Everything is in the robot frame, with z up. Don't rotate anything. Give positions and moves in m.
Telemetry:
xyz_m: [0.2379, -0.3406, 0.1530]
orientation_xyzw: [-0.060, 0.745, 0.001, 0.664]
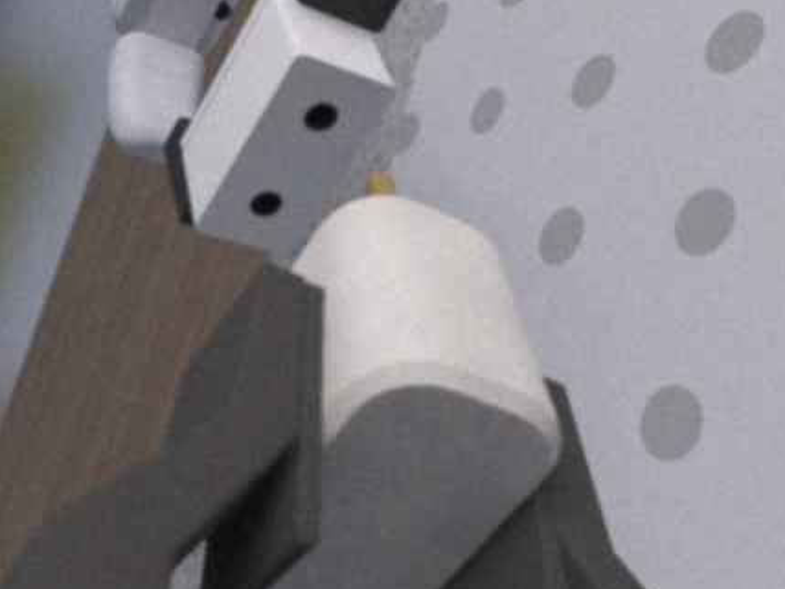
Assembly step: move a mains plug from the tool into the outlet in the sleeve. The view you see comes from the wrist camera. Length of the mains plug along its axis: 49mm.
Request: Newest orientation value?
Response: [-0.060, 0.745, 0.001, 0.664]
